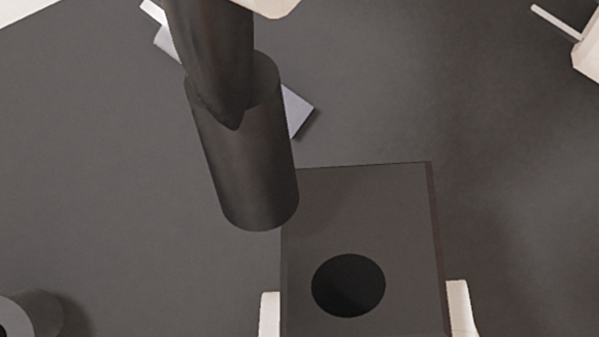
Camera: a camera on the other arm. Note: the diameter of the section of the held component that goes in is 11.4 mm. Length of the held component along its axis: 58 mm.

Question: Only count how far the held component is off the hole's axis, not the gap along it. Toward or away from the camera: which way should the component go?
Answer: Toward the camera

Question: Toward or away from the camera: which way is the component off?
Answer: Away from the camera

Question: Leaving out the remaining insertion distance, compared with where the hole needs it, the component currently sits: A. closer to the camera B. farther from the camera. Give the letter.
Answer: B

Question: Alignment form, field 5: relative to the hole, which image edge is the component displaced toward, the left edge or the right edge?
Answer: Left edge

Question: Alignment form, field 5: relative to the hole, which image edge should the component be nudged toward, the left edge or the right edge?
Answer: Right edge
